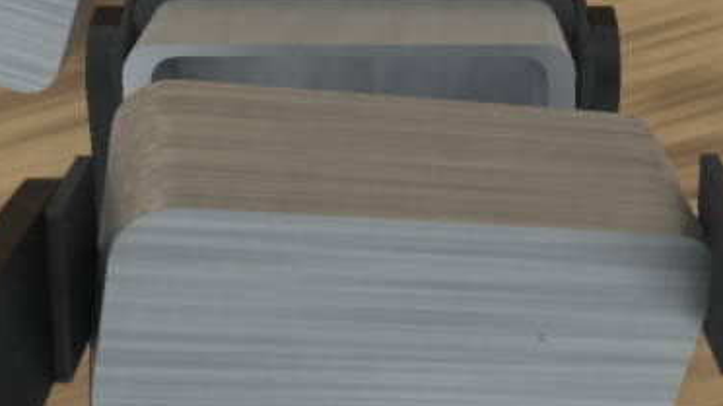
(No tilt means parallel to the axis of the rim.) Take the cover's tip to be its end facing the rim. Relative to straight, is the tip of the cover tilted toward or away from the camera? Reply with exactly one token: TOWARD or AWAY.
TOWARD
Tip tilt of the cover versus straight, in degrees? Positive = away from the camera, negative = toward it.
-16°
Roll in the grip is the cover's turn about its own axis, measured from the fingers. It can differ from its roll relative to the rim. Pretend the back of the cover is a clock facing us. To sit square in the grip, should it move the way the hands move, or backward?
It should move backward, 11°.
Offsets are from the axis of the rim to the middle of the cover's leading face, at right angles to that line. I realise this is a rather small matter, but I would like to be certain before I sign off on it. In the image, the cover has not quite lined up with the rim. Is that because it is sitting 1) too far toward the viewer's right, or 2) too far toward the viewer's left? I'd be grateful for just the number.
1
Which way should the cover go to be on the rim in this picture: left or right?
left
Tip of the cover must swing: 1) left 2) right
2
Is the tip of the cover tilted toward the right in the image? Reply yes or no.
no
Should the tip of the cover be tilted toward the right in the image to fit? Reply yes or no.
yes
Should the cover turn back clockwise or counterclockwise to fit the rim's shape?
counterclockwise
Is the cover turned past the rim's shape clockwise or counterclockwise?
clockwise
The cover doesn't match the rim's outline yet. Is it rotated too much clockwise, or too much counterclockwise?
It's rotated too much clockwise.
